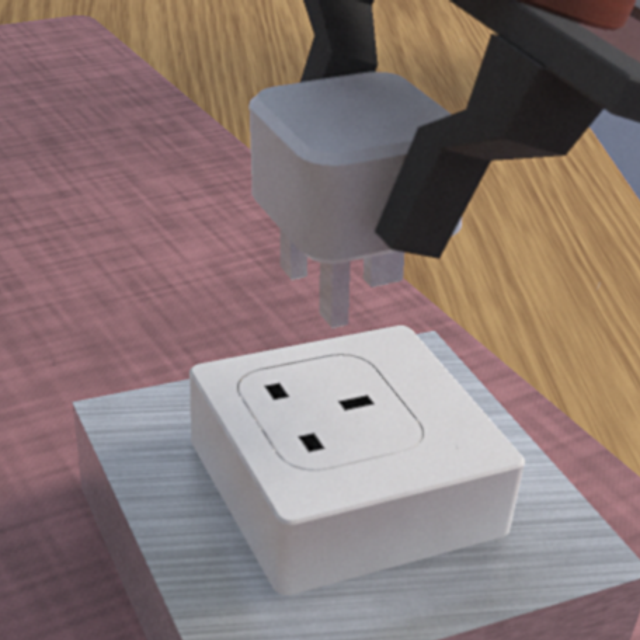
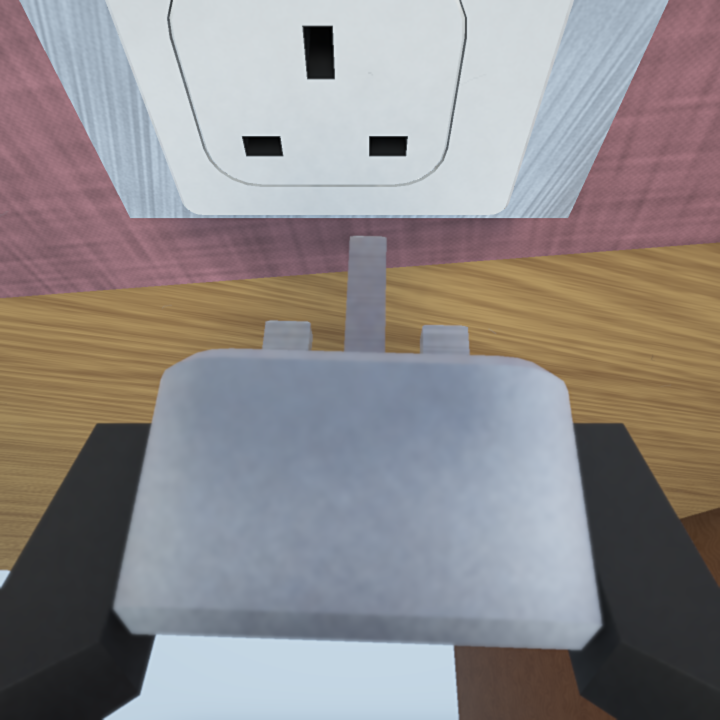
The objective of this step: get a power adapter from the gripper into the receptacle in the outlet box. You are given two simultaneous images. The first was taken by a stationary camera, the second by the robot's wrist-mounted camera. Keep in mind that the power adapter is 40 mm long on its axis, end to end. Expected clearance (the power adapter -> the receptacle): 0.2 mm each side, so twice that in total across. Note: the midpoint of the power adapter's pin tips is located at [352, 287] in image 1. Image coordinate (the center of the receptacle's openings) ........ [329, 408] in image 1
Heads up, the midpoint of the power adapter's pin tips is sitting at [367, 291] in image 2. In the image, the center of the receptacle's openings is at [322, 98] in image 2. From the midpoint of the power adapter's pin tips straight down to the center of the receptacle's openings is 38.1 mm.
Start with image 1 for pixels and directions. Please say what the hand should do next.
Swing the power adapter's tail end 3° to the right, pivoting on its leading end. Move the power adapter 3 mm to the left and 6 mm further from the camera. Then guide it straight in.
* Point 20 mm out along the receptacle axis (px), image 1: [334, 340]
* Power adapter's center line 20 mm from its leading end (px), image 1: [355, 203]
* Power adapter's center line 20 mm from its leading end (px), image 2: [362, 441]
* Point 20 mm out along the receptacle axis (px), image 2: [317, 189]
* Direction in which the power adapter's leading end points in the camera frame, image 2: [0.03, -0.89, 0.45]
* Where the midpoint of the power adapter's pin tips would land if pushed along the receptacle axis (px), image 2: [365, 98]
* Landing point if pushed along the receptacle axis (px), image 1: [340, 424]
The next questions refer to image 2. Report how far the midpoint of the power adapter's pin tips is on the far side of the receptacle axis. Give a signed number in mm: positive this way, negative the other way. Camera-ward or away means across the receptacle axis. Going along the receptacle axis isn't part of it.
0
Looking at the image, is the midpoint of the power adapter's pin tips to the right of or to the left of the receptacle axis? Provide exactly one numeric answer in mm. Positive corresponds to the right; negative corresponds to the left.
7
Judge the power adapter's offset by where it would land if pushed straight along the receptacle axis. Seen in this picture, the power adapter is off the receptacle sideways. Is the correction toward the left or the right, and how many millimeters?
Toward the left, 7 mm
